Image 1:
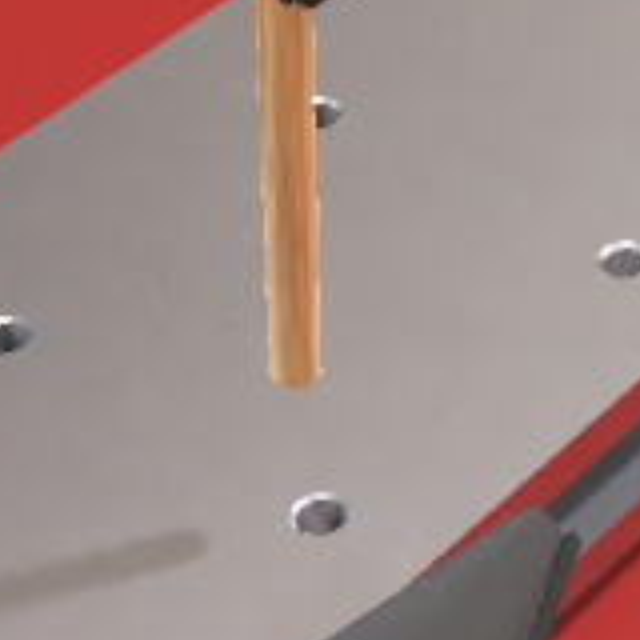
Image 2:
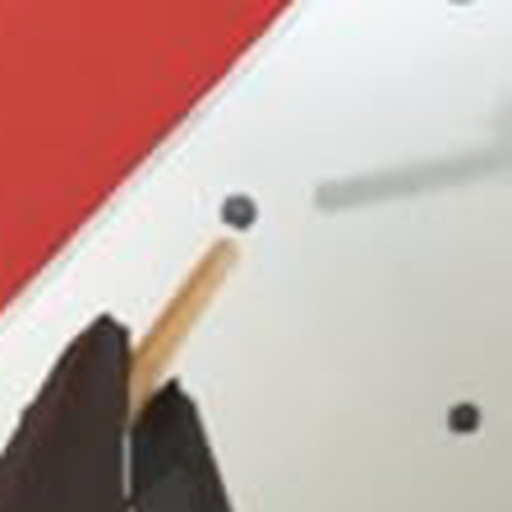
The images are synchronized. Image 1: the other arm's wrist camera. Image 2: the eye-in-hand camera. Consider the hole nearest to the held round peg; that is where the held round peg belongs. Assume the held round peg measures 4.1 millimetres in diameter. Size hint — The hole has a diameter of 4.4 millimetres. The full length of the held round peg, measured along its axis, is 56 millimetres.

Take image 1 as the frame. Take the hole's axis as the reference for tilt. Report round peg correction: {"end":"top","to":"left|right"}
{"end":"top","to":"left"}
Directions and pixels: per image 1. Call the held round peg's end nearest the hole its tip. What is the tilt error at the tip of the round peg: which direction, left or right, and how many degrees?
Left, 7.9°
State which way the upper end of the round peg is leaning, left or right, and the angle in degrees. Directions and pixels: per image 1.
Right, 7.9 degrees
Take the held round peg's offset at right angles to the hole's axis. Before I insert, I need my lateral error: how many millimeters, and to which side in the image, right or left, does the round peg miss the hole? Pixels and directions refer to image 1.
0.7 mm, right
